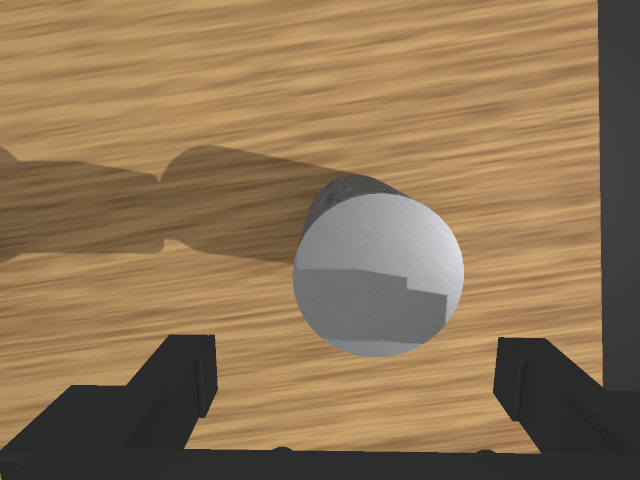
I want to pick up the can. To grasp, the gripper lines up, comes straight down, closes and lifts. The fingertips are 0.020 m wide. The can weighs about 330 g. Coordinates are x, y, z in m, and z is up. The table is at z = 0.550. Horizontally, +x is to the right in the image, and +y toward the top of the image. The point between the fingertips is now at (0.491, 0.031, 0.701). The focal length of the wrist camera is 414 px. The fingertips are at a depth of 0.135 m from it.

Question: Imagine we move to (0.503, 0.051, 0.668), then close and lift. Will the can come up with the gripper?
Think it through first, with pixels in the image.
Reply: Open fingertips: (266, 275) and (497, 277)
Their height above the table: 0.118 m
Way in: clear.
The fingers overlap it by 0.004 m from their tips.
Width at the pads: 0.065 m
Once gripped, the pads press on it head-on.
Weight: about 330 g
Center of mass: (363, 244), 0.001 m horizontally from the middle of where it's gripped
The pads can hold that.
Answer: Yes
